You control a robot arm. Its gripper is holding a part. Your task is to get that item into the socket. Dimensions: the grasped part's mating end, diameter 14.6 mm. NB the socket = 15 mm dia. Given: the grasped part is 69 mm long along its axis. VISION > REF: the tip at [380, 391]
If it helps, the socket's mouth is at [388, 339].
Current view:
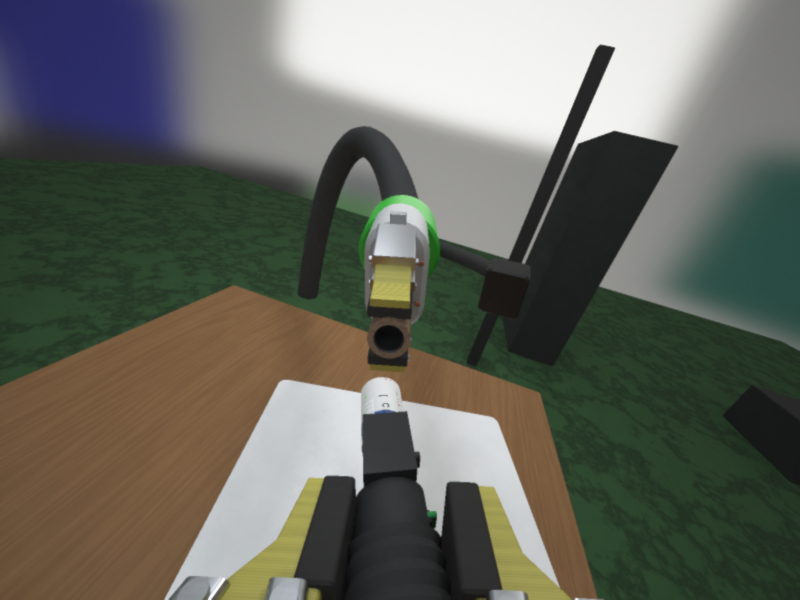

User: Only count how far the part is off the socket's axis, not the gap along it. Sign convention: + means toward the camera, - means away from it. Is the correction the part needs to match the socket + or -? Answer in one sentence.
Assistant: The correction is -.

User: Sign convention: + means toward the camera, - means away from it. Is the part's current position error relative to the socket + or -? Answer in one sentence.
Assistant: The error is +.

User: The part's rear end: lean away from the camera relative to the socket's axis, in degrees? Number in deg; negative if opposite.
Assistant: 6

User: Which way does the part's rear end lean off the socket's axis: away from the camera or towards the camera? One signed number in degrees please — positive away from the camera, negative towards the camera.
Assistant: 6

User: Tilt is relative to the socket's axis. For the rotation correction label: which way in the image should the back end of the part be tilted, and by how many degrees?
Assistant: Left, 10°

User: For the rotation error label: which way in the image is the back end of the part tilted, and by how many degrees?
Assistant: Right, 10°

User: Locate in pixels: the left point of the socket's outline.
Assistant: [374, 337]

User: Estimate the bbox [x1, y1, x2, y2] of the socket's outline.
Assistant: [374, 326, 402, 351]

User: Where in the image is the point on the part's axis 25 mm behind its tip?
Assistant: [385, 450]

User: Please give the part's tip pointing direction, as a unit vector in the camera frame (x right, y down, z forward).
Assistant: [-0.12, -0.44, 0.89]

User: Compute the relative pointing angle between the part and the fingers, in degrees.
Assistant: 12

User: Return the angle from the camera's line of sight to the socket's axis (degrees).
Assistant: 27

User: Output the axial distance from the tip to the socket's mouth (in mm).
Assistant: 49

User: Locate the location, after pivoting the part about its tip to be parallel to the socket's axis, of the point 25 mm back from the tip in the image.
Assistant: [372, 442]

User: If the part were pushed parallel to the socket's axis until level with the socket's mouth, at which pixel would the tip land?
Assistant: [389, 334]
